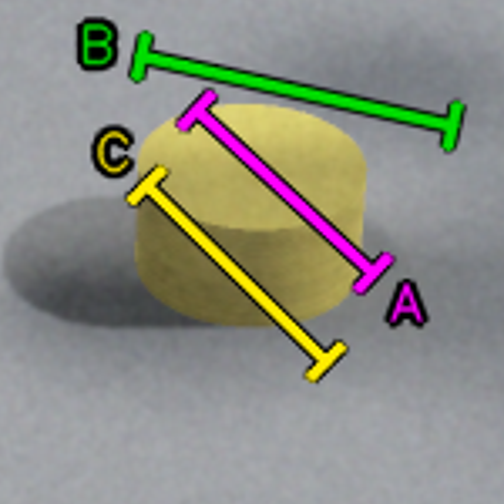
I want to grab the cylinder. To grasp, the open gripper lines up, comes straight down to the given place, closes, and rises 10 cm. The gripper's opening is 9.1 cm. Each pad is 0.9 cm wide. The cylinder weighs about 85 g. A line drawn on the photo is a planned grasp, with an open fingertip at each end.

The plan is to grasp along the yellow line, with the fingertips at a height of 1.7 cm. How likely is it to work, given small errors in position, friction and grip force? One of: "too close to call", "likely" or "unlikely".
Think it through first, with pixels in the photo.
Open fingertips: (146, 185) and (326, 361)
Way in: a finger hits the cylinder at (157, 136).
Answer: unlikely
